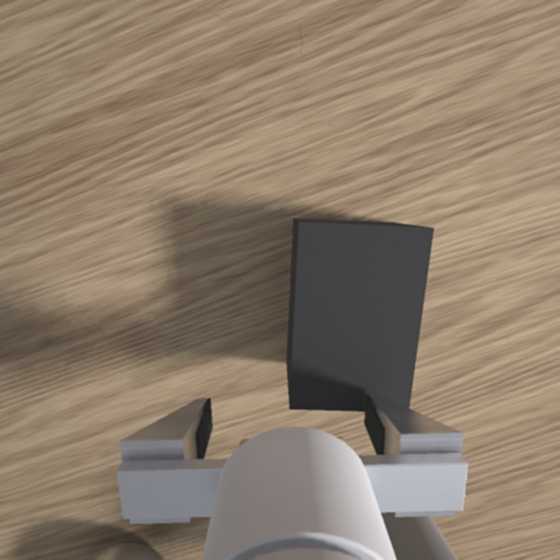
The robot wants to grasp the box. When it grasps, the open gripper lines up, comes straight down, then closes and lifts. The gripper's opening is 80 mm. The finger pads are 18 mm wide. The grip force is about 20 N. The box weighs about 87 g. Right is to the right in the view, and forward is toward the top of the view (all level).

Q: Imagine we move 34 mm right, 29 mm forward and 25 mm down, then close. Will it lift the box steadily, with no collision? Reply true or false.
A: true

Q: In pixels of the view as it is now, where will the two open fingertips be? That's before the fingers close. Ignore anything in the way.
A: [276, 341] and [414, 338]

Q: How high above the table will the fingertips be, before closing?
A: 33 mm
